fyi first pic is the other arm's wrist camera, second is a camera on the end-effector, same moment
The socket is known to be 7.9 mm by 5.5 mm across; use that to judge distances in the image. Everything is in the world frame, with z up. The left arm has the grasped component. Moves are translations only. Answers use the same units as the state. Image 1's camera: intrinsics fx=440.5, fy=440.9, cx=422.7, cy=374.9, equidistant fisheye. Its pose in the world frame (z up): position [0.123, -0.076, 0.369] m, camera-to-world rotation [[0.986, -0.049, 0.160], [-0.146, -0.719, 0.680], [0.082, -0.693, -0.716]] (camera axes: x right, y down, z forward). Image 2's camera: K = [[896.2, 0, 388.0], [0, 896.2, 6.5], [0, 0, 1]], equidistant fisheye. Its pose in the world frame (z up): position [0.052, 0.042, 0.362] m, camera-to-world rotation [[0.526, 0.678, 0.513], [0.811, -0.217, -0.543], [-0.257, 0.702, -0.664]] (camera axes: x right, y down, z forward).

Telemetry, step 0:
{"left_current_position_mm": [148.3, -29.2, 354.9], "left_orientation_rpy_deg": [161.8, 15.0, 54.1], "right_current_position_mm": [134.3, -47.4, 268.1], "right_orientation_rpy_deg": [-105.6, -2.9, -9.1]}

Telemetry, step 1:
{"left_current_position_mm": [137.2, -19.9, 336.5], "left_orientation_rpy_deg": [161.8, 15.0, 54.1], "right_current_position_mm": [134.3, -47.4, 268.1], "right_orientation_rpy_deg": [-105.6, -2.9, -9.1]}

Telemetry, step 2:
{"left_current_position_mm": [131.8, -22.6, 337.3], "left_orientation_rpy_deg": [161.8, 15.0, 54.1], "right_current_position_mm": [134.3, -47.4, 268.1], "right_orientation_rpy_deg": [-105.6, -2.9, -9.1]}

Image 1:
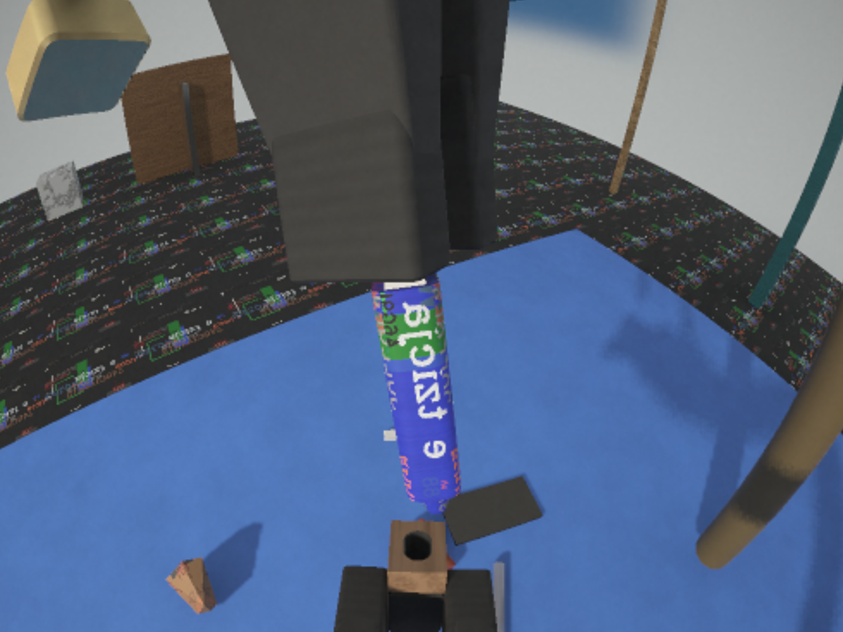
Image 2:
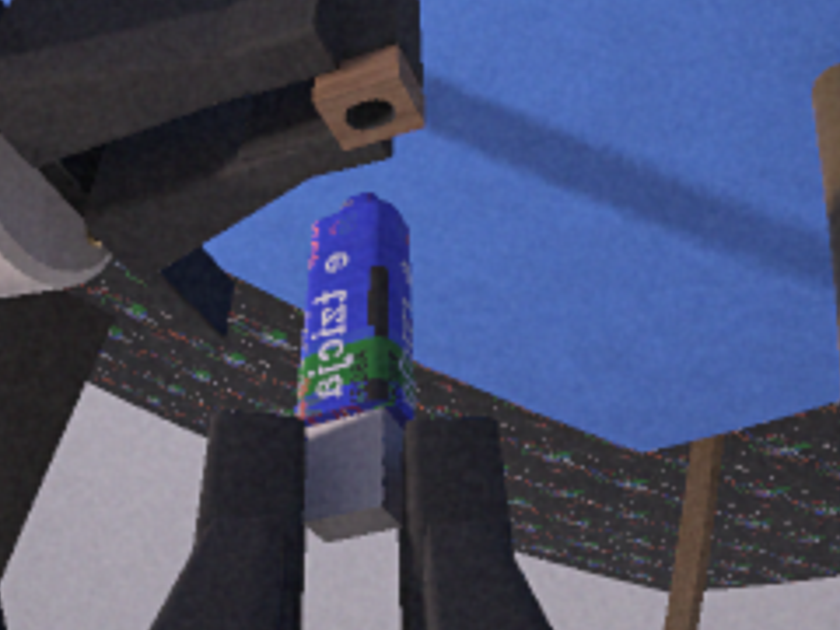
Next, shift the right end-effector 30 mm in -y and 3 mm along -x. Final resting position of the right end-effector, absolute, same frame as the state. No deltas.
[131.3, -77.4, 268.1]
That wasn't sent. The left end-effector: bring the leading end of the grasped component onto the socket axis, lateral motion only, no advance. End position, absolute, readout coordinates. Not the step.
[129.1, -19.8, 336.4]
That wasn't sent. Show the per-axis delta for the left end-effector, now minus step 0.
[-16.5, 6.6, -17.6]
